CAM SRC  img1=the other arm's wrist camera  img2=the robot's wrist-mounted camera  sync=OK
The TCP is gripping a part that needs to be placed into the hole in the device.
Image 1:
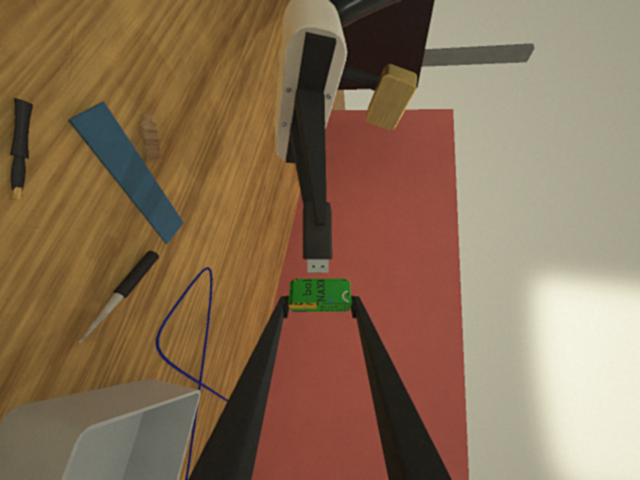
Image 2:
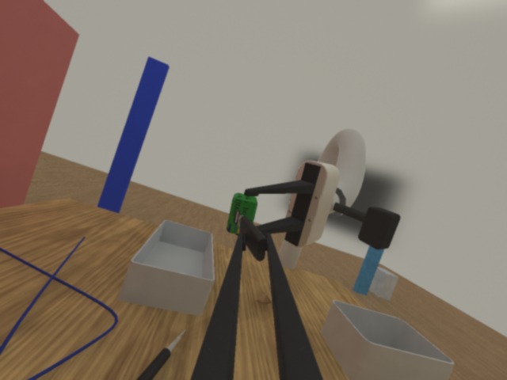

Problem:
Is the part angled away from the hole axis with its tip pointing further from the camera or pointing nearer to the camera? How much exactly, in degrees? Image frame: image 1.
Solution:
Further, 21.7°

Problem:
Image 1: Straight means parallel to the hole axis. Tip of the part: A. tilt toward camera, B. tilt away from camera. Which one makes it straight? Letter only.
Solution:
A

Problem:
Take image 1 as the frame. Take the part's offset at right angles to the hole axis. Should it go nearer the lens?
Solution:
No

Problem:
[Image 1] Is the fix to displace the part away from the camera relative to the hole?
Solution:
Yes

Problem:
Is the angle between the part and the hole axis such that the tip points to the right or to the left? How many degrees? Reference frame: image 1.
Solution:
Right, 0.7°
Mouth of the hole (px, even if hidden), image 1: (318, 285)
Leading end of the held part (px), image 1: (317, 272)
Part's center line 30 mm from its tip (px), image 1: (317, 228)
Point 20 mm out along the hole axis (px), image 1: (318, 258)
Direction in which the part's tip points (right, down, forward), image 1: [0.01, 0.99, -0.10]
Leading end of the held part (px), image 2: (240, 221)
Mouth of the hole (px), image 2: (236, 217)
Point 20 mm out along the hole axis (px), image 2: (235, 225)
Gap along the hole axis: 0.0079 m
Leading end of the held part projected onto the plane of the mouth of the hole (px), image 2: (240, 218)
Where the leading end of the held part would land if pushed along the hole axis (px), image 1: (317, 283)

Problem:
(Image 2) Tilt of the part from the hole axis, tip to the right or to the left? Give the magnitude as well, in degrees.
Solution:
Left, 21.6°

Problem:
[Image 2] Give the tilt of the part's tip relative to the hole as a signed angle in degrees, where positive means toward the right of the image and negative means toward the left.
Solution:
-21.6°
